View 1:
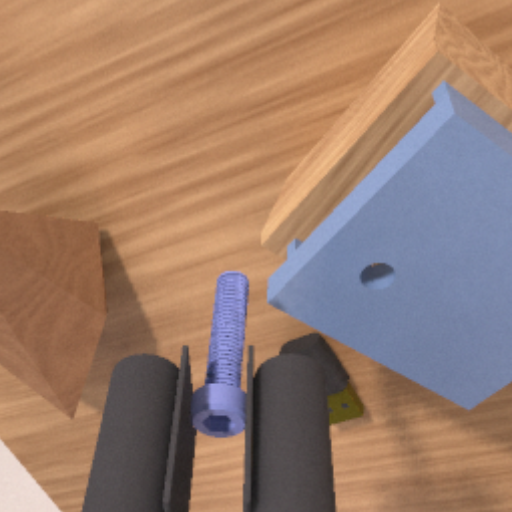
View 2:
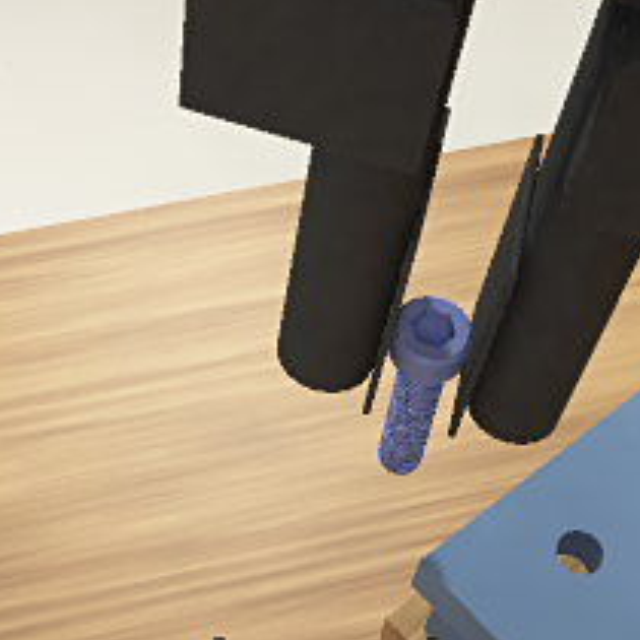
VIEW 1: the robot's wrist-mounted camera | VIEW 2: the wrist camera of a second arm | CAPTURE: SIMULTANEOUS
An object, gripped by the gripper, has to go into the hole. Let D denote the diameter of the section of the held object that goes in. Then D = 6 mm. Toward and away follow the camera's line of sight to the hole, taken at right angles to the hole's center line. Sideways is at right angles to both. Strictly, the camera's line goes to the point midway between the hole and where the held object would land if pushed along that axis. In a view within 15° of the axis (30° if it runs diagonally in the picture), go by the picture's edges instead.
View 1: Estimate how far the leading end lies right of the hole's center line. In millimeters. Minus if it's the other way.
-27
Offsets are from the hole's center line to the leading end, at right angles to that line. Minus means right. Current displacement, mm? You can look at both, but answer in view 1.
27 mm
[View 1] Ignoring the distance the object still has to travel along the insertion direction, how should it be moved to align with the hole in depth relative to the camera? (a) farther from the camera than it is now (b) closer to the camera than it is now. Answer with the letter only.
a
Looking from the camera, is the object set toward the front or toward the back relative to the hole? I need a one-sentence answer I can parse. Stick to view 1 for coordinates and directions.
It is set toward the front.
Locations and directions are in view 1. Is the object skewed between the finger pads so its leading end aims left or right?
Right
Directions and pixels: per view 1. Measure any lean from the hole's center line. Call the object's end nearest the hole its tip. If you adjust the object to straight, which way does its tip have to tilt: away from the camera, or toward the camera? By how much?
Away from the camera, 4 degrees
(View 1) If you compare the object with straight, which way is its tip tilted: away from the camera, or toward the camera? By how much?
Toward the camera, 4 degrees
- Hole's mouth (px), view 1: (377, 276)
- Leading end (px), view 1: (233, 281)
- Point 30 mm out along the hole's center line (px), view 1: (393, 397)
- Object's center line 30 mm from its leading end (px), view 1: (219, 419)
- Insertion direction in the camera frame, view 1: [0.01, -0.71, 0.70]
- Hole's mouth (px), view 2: (580, 552)
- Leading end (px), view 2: (399, 456)
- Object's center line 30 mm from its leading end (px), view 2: (432, 332)
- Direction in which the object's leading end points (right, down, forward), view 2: [-0.14, 0.36, 0.92]
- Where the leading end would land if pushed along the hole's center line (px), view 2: (392, 479)
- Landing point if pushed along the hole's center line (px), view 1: (234, 259)
